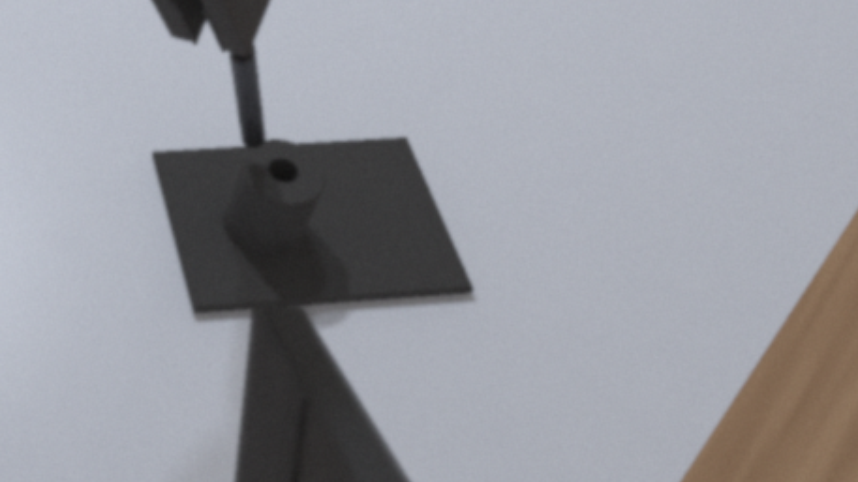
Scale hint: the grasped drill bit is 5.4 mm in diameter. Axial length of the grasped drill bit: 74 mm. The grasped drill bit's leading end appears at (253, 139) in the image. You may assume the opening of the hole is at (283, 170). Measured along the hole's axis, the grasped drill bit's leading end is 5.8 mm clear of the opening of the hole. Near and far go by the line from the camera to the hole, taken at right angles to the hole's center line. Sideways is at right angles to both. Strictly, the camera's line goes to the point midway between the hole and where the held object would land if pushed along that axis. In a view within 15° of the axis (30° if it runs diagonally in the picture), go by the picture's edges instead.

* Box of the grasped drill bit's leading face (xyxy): [244, 131, 263, 147]
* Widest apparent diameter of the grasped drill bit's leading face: 20 px
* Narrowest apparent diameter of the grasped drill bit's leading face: 16 px
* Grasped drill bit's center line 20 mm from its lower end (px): (247, 89)
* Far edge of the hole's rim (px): (287, 159)
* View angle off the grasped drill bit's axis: 32 degrees
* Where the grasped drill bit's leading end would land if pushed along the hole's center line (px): (247, 155)
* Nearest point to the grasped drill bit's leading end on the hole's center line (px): (289, 154)

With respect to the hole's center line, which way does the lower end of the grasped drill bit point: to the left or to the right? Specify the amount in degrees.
13 degrees right

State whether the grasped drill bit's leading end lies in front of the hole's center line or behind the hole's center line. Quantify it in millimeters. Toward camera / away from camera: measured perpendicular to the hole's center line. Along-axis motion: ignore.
0.6 mm behind

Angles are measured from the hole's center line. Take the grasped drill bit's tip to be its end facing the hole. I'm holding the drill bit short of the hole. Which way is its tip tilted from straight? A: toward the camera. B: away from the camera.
B

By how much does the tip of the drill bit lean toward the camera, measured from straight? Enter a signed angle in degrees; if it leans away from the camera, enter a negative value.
-14°
